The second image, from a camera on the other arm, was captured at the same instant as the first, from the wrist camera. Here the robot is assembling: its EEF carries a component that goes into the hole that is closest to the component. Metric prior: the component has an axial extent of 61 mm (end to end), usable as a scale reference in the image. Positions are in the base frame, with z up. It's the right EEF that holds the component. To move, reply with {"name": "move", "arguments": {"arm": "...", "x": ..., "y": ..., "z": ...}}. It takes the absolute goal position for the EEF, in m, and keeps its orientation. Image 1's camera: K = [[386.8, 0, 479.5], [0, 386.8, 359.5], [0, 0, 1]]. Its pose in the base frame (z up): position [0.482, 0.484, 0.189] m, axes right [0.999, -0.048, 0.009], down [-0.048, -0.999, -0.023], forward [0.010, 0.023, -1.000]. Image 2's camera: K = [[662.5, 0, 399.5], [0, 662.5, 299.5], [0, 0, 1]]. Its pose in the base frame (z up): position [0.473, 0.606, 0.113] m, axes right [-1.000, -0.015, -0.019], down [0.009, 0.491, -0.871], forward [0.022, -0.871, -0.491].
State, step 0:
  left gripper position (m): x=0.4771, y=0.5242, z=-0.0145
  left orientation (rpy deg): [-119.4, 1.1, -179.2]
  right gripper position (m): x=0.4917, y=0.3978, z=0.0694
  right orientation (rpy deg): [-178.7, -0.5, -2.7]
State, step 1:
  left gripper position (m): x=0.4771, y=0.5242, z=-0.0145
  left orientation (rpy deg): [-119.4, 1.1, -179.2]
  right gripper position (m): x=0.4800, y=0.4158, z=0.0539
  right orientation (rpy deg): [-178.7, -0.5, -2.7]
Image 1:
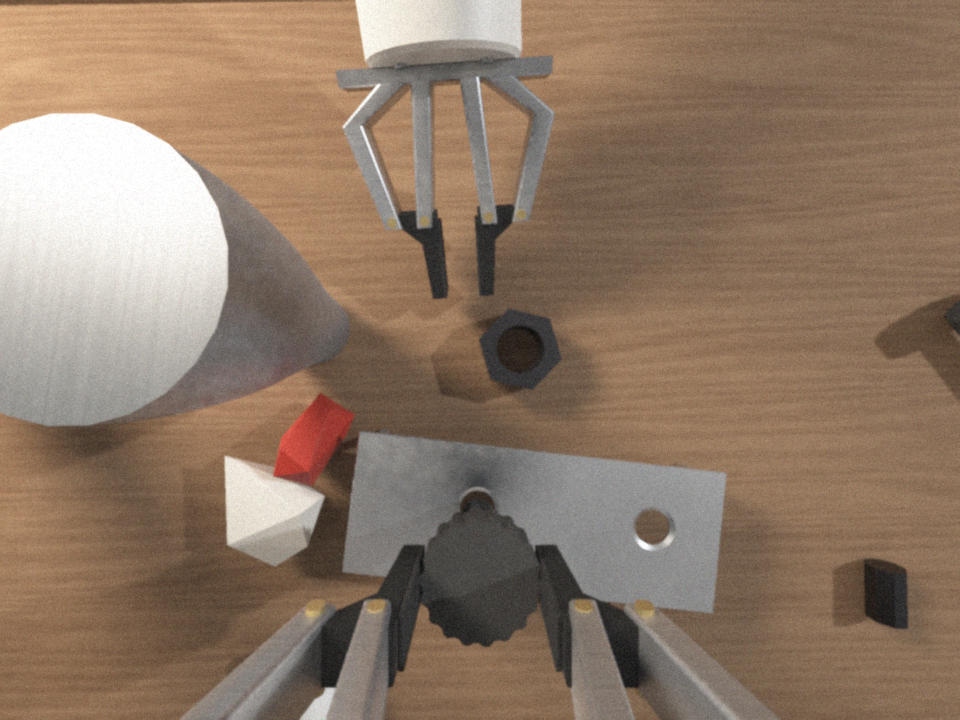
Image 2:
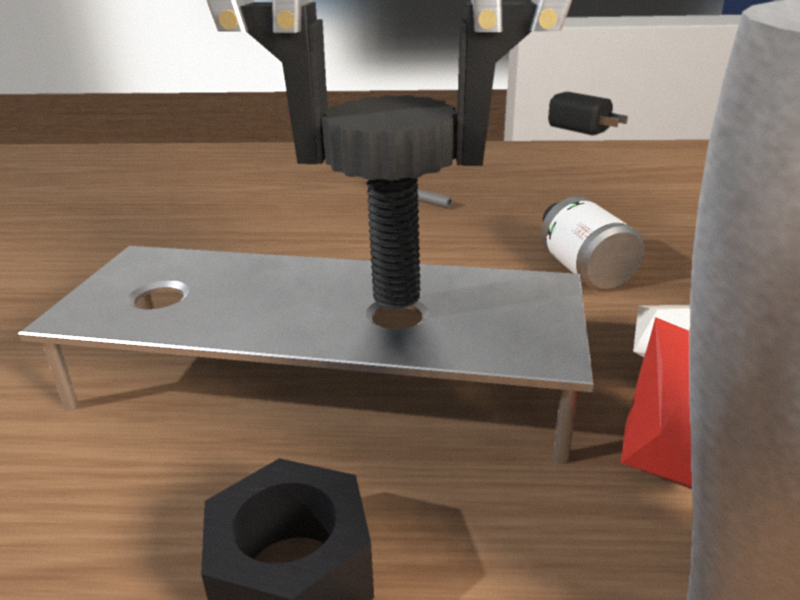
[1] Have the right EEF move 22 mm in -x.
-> {"name": "move", "arguments": {"arm": "right", "x": 0.4580, "y": 0.4158, "z": 0.0539}}
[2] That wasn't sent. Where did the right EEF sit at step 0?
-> x=0.4917, y=0.3978, z=0.0694
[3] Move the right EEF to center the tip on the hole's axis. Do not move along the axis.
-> {"name": "move", "arguments": {"arm": "right", "x": 0.4800, "y": 0.4170, "z": 0.0539}}
